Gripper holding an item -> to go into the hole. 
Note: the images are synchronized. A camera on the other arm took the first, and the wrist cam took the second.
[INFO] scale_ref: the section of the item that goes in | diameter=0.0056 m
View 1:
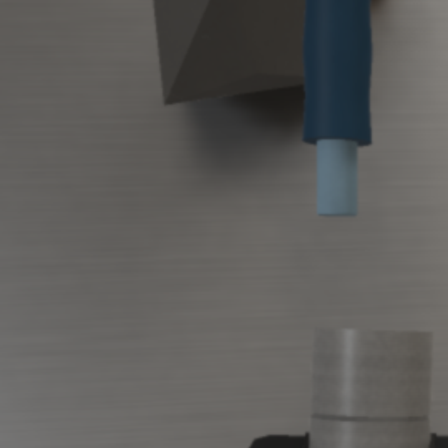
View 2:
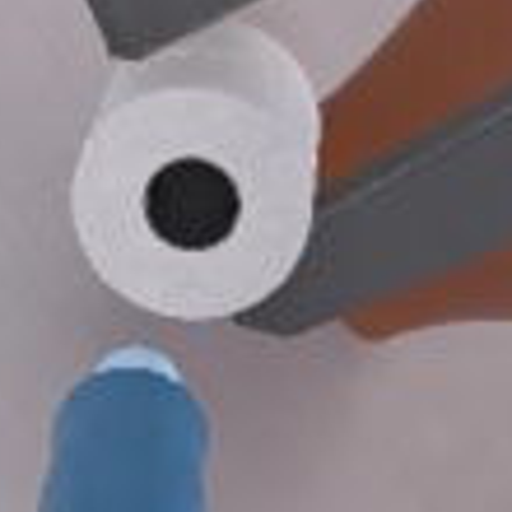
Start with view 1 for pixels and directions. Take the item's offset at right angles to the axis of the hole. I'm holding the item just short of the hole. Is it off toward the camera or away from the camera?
It's off away from the camera.
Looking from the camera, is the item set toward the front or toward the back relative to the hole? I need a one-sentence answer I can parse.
It is set toward the back.
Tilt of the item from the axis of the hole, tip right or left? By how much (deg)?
1° right
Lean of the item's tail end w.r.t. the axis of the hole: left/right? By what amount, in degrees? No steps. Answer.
1° left
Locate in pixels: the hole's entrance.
(373, 330)
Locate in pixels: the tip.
(337, 215)
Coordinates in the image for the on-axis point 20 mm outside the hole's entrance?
(378, 181)
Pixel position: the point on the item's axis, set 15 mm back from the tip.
(337, 106)
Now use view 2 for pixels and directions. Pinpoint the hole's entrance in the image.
(192, 204)
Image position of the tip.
(136, 387)
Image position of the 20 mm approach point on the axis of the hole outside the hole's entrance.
(172, 289)
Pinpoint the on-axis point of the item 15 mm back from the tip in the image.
(127, 469)
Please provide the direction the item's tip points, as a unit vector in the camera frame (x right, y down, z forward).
[-0.10, -0.36, 0.93]
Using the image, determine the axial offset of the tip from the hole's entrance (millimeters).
15.8
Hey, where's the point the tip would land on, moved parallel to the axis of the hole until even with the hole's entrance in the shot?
(154, 314)
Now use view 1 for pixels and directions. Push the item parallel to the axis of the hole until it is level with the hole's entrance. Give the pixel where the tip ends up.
(333, 329)
